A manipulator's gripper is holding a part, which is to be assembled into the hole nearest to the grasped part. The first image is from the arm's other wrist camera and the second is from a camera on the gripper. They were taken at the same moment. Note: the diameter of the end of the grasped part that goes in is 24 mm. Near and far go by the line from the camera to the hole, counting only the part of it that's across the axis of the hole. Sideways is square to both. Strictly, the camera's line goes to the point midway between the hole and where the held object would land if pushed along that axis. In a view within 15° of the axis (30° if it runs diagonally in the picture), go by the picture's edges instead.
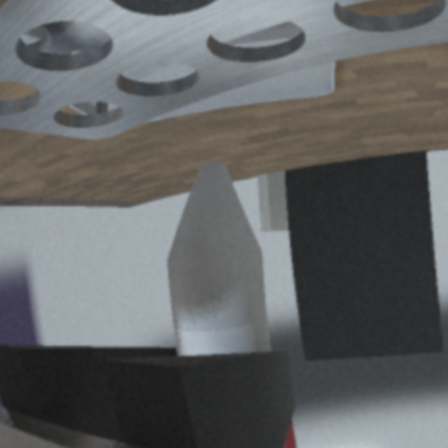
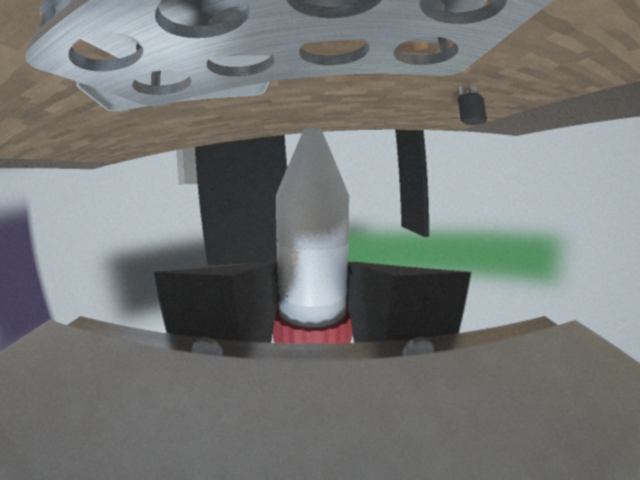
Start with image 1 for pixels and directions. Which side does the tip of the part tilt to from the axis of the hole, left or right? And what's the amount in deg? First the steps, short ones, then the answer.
Tip at (212, 164)
30 mm back along its center line: (217, 291)
If it were straight, that would be at (223, 291)
The difference has a component of 6.1 px left
At about 4.0 px/mm, that's 6.1 / 4.0 = 1.5 mm
Its rear end leans asin(1.5 / 30) = 3° that way, so its tip points right
=> 3° right

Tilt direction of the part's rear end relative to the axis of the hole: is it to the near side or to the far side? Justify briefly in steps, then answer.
If it were straight, the part would be seen about 78° from end-on
It's seen about 82° from end-on
Its rear end leans 82 - 78 = 4° to the far side, so its tip points to the near side
=> Far side

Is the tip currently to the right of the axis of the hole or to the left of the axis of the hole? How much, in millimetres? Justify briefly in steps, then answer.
Tip at (212, 164), hole at (256, 41)
Gap along the axis ≈ 30.4 mm
Pushed straight in, it lands at (216, 48)
Its miss has a component of 39.8 px left
Scale that way ≈ 3.89 px/mm
Offset = 39.8 / 3.89 = 10.2 mm
=> 10.2 mm left

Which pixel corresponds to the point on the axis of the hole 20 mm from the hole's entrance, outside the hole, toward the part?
(253, 115)

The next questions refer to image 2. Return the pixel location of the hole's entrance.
(334, 51)

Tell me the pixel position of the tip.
(312, 129)

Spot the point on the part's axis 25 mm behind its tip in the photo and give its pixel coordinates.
(312, 205)

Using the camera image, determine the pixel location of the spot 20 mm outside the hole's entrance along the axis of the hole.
(339, 101)

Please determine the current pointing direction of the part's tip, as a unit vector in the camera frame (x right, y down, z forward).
[0.00, -0.98, -0.19]

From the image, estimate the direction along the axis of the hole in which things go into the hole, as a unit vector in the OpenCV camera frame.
[-0.08, -0.98, -0.16]

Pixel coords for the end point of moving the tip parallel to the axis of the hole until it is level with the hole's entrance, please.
(305, 48)
